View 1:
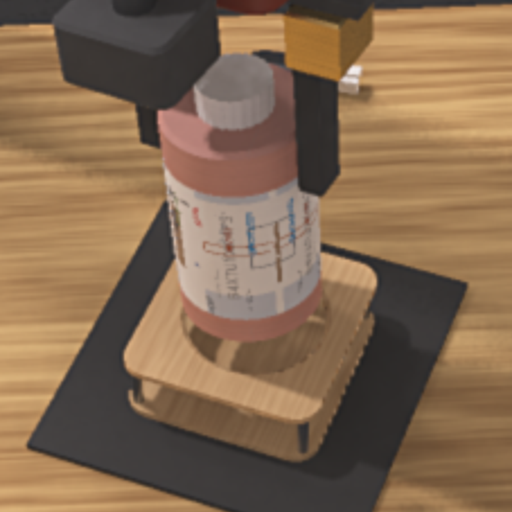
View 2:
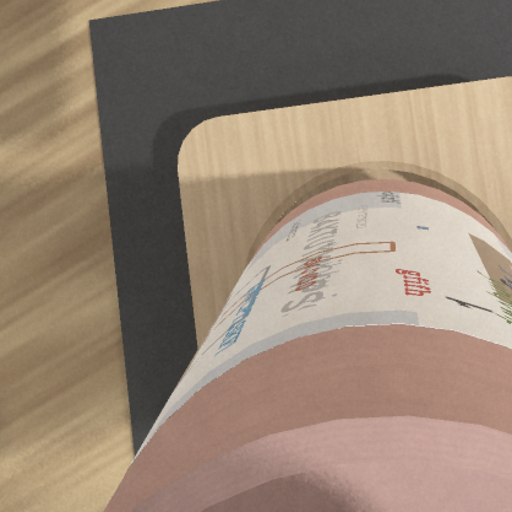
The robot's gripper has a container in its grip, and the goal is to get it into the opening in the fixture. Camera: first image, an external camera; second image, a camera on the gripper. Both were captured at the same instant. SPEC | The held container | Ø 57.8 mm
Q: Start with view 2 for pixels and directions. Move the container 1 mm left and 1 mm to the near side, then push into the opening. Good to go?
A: Not yet. That move goes the wrong way. Tilt the container's back end 6° left and 2° to the near side, pivoting on its leading end. Move the container 1 mm left and 1 mm to the far side. Then push it straight in.
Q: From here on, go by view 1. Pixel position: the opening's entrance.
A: (256, 315)
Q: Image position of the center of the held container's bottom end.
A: (251, 295)
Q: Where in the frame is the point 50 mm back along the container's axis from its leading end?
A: (243, 199)
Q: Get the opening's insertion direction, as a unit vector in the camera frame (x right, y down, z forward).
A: [0.03, 0.52, 0.86]
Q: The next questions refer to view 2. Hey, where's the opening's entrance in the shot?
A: (382, 309)
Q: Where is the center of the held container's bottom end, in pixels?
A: (383, 324)
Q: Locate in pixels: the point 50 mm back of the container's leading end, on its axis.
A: (386, 475)
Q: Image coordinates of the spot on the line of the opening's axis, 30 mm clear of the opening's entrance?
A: (369, 361)
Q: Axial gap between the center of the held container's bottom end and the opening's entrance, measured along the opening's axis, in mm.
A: 13 mm
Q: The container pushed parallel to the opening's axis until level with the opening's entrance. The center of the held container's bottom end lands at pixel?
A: (388, 305)
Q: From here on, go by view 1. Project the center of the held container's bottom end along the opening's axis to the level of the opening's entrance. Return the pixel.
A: (252, 316)
